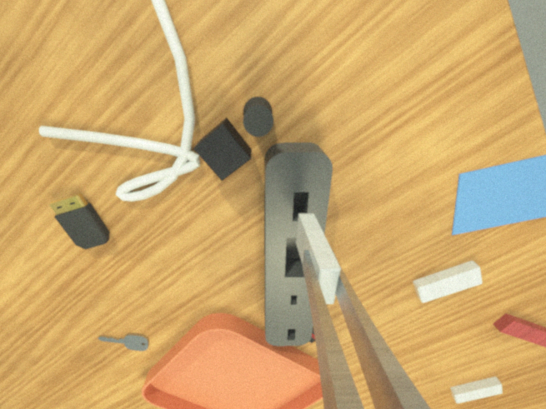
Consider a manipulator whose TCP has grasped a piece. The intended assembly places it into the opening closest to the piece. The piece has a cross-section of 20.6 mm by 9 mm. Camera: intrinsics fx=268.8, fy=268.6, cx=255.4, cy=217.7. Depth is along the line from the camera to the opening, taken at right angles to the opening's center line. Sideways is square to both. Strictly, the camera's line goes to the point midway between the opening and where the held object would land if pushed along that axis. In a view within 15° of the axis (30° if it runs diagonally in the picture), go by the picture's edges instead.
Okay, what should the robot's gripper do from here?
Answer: Swing the piece's tail end 2.1 degrees to the left, pivoting on its leading end. Shift the piece 1.7 mm to the right and 3.9 mm toward the viewer. Then slide it straight in.
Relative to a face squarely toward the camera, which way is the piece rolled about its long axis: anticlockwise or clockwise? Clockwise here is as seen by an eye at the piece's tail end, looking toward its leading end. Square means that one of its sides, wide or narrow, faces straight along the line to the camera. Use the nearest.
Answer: Clockwise
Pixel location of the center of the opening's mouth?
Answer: (300, 207)
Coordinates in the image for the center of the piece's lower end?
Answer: (304, 228)
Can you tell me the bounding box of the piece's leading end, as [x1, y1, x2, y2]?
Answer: [297, 214, 312, 241]
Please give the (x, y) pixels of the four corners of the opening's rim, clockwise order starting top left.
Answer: (293, 192), (309, 192), (306, 221), (292, 221)
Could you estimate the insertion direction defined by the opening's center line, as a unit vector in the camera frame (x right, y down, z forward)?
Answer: [0.00, -0.48, 0.87]
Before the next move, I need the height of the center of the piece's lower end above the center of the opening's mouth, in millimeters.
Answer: 20.1 mm
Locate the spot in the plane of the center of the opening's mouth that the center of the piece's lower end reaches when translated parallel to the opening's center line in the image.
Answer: (299, 212)
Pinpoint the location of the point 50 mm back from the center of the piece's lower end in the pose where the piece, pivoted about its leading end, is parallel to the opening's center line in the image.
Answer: (322, 286)
